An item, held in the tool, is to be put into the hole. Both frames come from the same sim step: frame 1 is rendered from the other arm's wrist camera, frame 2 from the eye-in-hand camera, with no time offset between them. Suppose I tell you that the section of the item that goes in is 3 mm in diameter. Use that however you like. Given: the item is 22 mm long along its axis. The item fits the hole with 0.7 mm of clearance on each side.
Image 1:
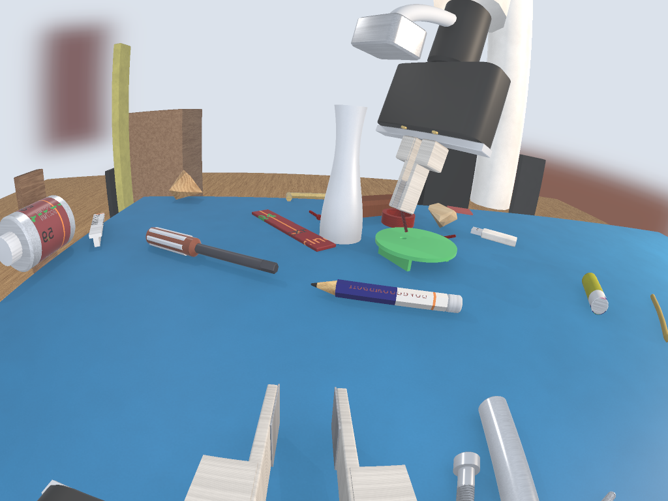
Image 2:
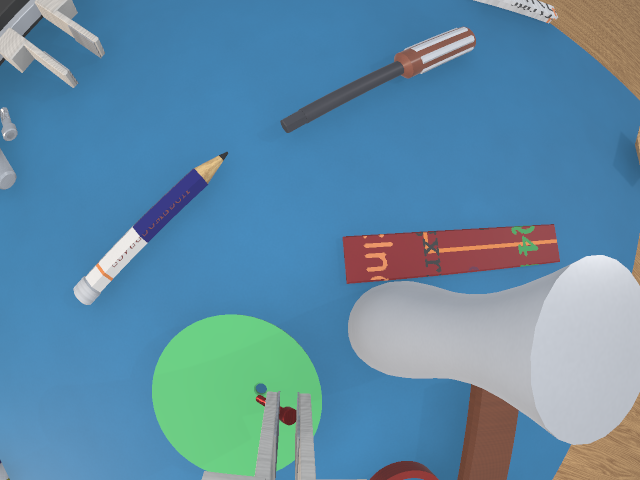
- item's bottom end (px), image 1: (406, 232)
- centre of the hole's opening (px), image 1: (403, 237)
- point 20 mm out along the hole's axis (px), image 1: (406, 214)
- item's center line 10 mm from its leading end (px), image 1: (403, 219)
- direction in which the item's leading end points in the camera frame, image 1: [0.19, 0.98, -0.07]
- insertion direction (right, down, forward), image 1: [-0.07, 0.92, 0.39]
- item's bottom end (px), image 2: (259, 398)
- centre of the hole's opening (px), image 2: (261, 389)
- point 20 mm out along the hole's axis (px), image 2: (256, 402)
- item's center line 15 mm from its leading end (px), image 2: (279, 410)
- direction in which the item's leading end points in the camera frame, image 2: [-0.57, 0.09, 0.82]
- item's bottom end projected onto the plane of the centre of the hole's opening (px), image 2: (260, 395)
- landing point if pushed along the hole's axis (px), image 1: (405, 237)

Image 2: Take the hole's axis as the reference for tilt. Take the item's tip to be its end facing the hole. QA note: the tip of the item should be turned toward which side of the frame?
Right

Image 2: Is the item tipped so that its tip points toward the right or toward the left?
Its tip points toward the left.

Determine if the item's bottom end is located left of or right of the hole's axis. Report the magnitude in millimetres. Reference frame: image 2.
0.3 mm left

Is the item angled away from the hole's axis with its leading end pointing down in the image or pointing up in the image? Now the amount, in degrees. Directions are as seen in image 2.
3.2 deg up

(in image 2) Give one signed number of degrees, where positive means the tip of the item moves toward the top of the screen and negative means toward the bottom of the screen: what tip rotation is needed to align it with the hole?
-3.2

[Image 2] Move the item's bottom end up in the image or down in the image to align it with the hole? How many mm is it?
2.5 mm up

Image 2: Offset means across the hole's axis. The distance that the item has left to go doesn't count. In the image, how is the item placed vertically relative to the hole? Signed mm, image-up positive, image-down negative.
-2.5 mm
